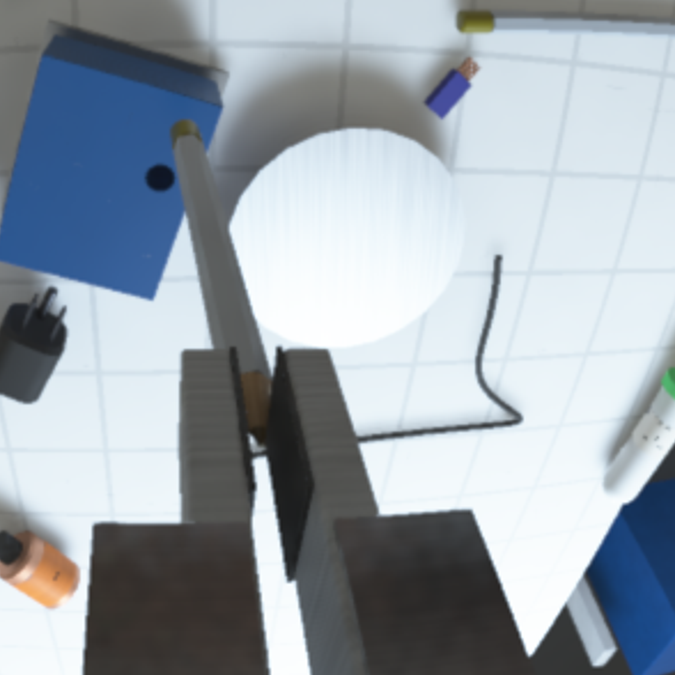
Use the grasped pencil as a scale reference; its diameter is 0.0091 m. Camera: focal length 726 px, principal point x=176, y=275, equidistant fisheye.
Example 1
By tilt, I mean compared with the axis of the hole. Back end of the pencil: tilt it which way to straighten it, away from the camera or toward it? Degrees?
Toward the camera, 1.8°

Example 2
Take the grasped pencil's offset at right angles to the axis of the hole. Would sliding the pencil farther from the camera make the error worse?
No

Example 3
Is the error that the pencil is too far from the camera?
No

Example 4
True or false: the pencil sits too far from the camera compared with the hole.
False

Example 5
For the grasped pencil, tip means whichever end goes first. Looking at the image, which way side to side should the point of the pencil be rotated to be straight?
Right

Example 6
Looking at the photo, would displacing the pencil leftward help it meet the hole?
Yes

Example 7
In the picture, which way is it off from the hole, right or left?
right
